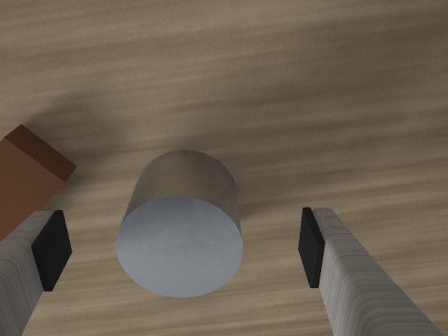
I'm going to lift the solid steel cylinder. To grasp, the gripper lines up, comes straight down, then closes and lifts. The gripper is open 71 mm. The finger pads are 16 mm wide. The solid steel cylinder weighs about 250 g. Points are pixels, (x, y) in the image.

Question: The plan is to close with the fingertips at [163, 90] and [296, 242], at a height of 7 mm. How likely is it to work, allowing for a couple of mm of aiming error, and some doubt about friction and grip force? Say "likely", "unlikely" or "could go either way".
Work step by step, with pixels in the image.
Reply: Way in: clear.
The fingers overlap it by 24 mm from their tips.
They meet a corner or a slope.
That's too steep for friction to hold.
Answer: unlikely
